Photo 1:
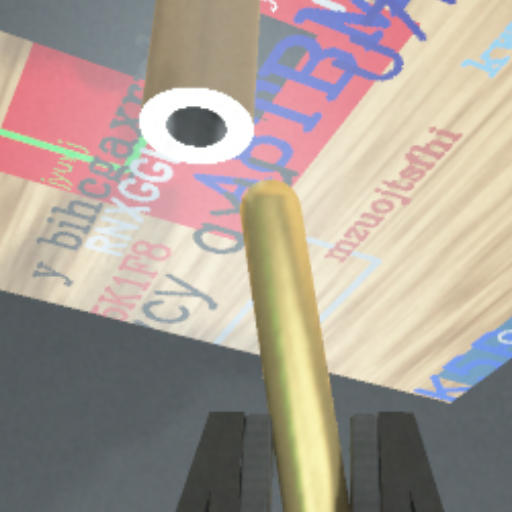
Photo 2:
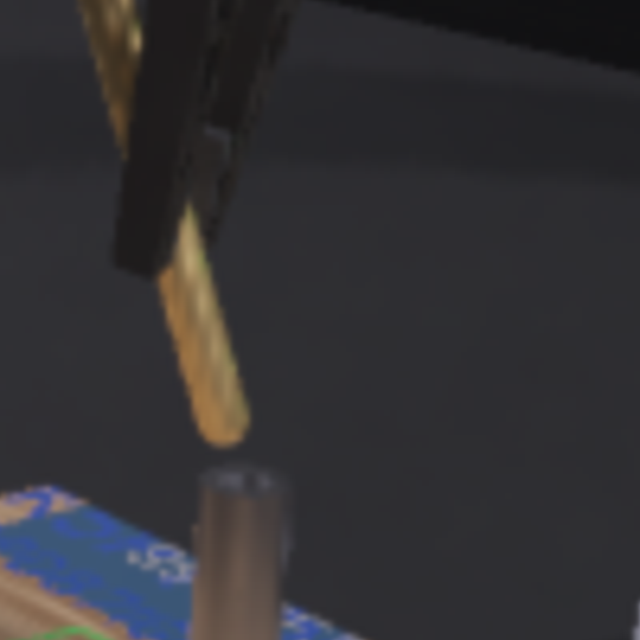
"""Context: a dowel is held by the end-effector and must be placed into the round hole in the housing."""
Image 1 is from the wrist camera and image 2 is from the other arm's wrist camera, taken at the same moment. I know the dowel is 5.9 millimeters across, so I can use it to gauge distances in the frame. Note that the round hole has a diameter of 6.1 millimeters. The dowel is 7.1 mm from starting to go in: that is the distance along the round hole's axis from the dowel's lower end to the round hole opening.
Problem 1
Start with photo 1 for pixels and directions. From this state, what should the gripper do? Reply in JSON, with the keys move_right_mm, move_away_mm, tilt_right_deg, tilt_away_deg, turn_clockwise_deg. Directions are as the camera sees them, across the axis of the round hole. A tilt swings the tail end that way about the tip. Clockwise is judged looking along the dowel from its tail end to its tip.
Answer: {"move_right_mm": -7.1, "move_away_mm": 1.1, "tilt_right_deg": -11, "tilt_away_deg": -15, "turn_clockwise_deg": 0}
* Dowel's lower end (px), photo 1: [266, 182]
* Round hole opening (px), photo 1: [196, 127]
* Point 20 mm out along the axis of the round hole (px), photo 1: [180, 297]
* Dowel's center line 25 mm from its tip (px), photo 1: [306, 440]
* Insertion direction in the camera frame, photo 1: [0.00, -0.84, 0.55]
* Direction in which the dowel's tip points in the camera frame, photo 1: [-0.16, -0.94, 0.29]
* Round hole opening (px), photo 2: [247, 481]
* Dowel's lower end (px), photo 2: [229, 442]
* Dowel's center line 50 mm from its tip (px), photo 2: [113, 26]
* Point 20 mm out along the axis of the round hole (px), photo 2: [258, 319]
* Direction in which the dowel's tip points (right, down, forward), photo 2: [0.28, 0.88, 0.40]
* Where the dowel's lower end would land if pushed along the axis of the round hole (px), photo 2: [225, 499]
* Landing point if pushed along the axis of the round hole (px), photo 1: [268, 126]

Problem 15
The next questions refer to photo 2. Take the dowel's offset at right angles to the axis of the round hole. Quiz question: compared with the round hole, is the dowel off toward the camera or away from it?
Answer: Toward it

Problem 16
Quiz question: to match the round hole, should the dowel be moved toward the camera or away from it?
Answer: Away from it

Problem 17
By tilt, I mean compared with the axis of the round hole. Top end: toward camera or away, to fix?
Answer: away

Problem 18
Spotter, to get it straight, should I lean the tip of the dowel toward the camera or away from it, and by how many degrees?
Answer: Toward the camera, 3°
